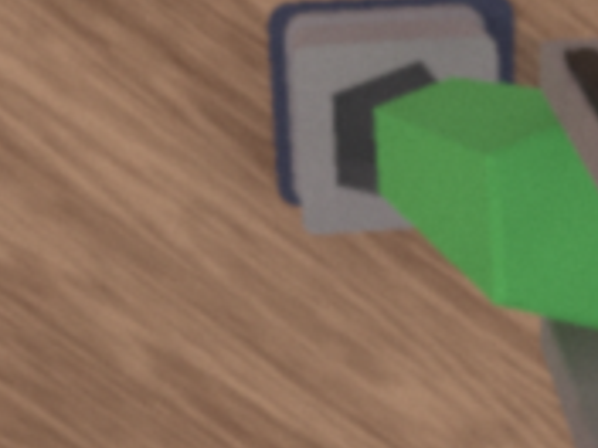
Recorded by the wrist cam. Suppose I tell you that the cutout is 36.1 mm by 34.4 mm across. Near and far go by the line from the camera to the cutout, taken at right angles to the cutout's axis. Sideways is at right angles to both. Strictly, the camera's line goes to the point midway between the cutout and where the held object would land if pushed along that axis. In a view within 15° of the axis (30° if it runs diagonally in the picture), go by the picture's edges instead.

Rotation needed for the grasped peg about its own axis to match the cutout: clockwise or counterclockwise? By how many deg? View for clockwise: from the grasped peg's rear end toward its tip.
0°
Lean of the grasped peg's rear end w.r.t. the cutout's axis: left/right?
right
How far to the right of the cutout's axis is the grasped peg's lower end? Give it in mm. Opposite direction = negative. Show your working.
Tip at (433, 146), cutout at (399, 136)
Gap along the axis ≈ 13.1 mm
Pushed straight in, it lands at (426, 131)
Its miss has a component of 27.7 px right
Scale that way ≈ 4.22 px/mm
Offset = 27.7 / 4.22 = 6.6 mm
So: 6.6
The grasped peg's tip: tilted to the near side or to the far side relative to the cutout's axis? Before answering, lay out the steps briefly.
Tip at (433, 146)
50 mm back along its center line: (482, 169)
If it were straight, that would be at (466, 219)
The difference has a component of 38.3 px to the near side
At about 5.21 px/mm, that's 38.3 / 5.21 = 7.4 mm
Its rear end leans asin(7.4 / 50) = 9° that way, so its tip points to the far side
So: far side
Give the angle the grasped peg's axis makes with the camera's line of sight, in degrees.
11
